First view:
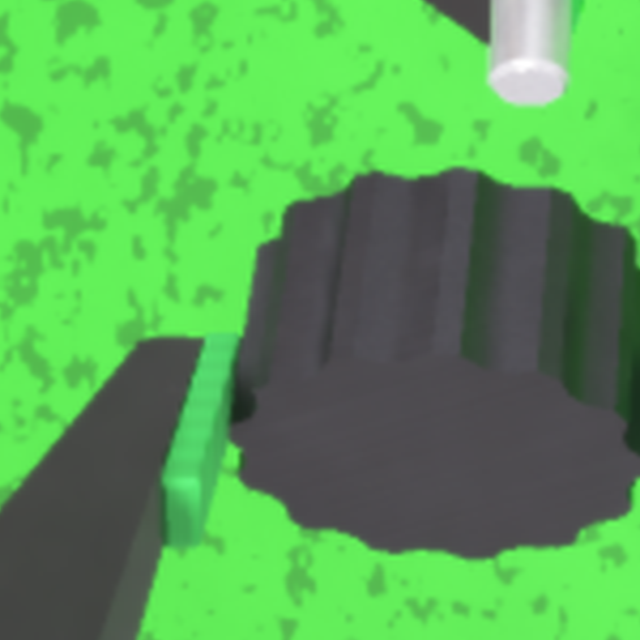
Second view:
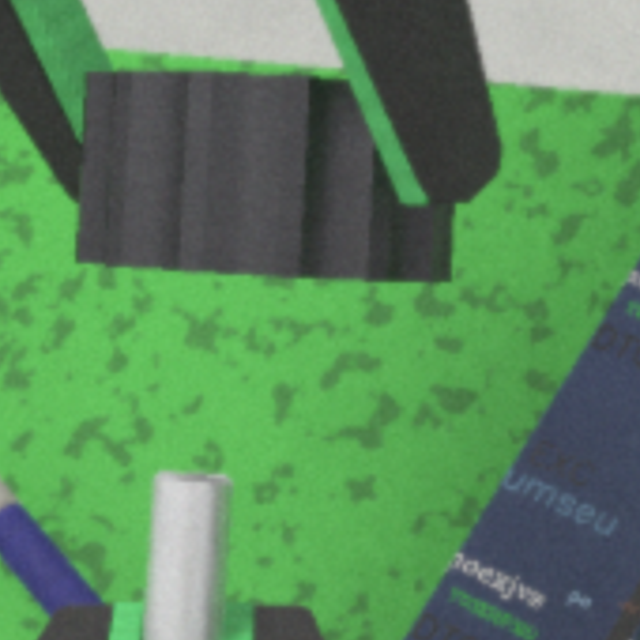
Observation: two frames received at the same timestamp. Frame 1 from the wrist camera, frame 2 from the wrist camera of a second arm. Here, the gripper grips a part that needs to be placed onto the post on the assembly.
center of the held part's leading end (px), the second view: (262, 271)
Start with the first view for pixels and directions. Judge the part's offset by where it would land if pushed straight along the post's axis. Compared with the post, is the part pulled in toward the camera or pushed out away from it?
Pushed out
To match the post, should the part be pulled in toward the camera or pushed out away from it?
Pulled in
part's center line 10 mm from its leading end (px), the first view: (443, 407)
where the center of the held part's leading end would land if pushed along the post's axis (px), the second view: (249, 478)
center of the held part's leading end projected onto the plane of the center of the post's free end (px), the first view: (464, 95)
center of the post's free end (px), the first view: (529, 87)
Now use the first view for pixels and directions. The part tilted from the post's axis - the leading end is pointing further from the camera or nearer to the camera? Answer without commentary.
further
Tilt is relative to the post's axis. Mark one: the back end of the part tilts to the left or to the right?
left
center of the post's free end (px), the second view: (193, 473)
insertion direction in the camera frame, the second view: [-0.06, 0.99, -0.11]
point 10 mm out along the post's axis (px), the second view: (202, 340)
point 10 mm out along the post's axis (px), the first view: (526, 206)
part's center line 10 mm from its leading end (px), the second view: (269, 138)
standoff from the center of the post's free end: 15.3 mm
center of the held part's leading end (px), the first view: (456, 280)
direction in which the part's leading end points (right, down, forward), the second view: [-0.05, 1.00, -0.03]
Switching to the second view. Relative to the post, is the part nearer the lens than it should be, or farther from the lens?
Nearer
